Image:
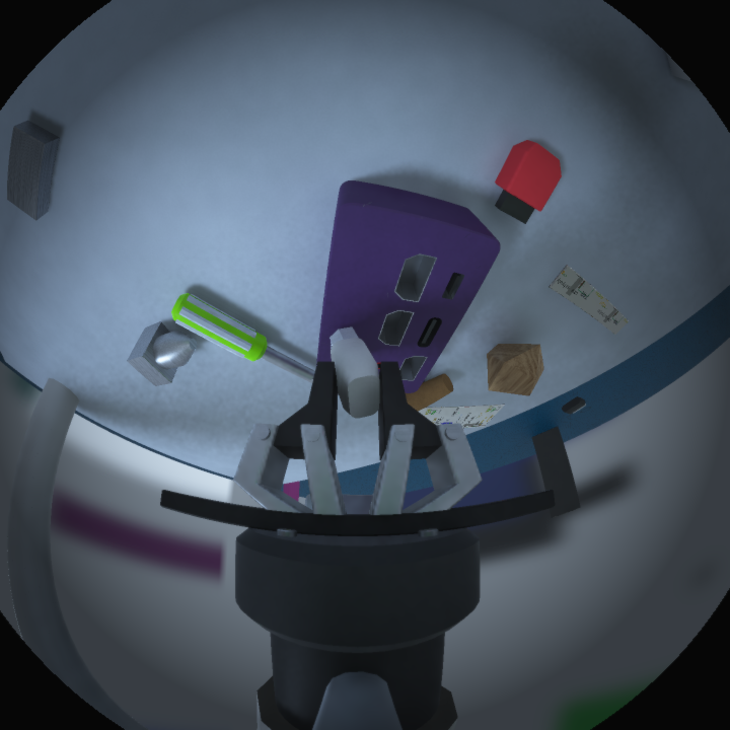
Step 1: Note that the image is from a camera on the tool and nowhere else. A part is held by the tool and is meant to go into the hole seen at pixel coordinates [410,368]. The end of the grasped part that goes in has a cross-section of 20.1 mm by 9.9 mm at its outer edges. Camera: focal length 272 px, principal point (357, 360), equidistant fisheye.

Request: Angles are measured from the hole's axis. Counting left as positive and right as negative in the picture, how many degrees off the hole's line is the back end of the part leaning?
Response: -16°
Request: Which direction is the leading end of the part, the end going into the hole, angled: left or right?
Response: left
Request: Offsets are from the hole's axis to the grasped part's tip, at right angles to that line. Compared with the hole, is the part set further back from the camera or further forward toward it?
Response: Further forward
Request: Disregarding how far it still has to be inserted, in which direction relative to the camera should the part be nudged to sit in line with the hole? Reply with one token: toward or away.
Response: away
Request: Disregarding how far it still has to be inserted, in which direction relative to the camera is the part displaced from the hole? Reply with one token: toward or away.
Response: toward
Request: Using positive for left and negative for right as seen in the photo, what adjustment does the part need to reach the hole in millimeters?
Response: -31.4 mm
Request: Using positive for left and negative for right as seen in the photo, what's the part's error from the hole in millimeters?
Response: +31.4 mm
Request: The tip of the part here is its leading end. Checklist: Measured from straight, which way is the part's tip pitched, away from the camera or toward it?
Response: The tip is pitched 17° away from the camera.
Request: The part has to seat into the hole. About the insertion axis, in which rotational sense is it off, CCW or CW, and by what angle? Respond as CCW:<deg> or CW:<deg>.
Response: CCW:10
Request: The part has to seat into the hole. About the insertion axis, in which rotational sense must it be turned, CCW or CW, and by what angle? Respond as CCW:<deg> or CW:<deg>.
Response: CW:10
